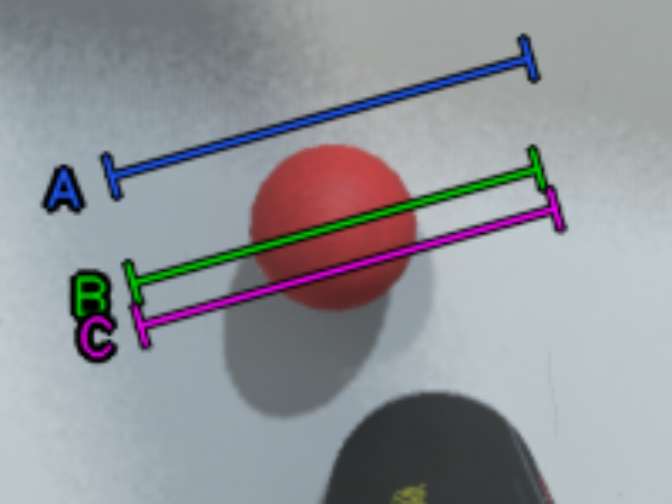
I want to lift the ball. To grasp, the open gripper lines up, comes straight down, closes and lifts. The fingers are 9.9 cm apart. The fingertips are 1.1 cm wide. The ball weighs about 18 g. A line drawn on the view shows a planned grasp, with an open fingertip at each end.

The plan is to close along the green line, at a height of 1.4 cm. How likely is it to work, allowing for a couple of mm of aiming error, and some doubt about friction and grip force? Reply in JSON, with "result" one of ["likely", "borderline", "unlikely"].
{"result": "likely"}
